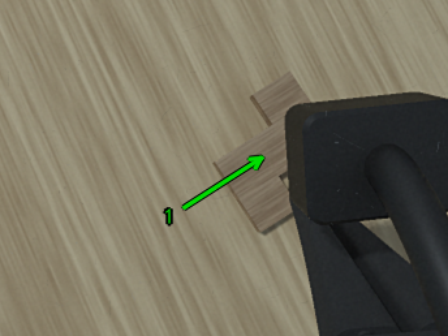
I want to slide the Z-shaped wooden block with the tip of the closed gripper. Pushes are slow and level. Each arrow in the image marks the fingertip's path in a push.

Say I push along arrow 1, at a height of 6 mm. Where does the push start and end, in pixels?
From [184, 207] to [261, 157]

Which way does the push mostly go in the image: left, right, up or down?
right

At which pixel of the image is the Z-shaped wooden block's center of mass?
[273, 151]

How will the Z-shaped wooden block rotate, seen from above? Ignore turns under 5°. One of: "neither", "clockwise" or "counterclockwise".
neither
